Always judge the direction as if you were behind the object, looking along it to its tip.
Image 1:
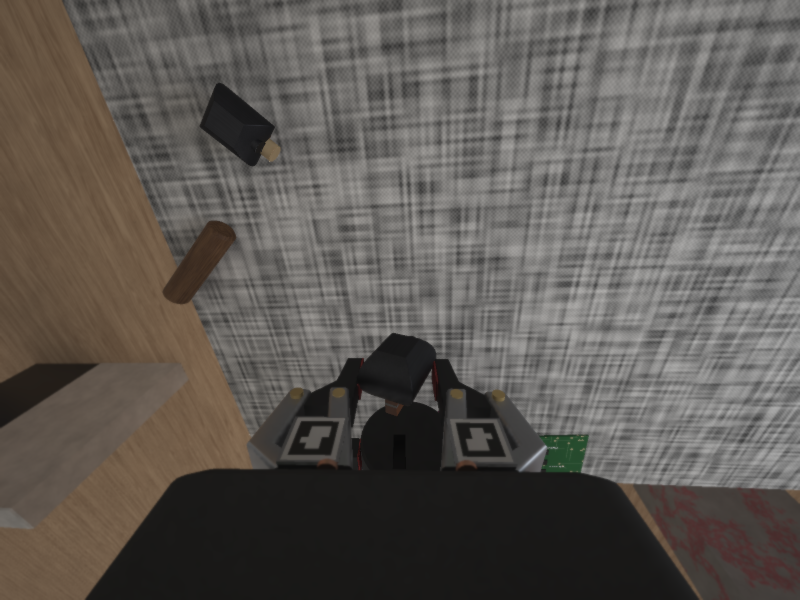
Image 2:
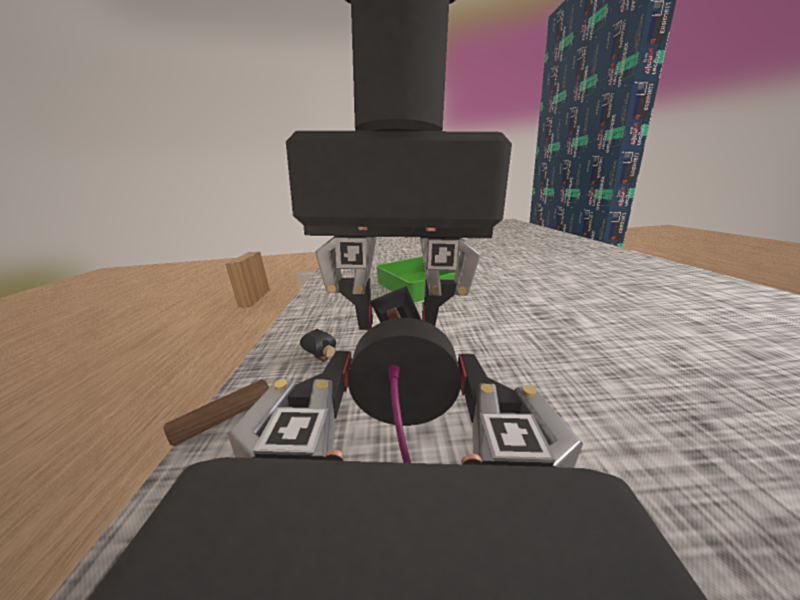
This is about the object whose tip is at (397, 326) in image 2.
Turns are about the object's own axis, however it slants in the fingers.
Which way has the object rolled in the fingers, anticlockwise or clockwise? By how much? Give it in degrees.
Clockwise, 24°
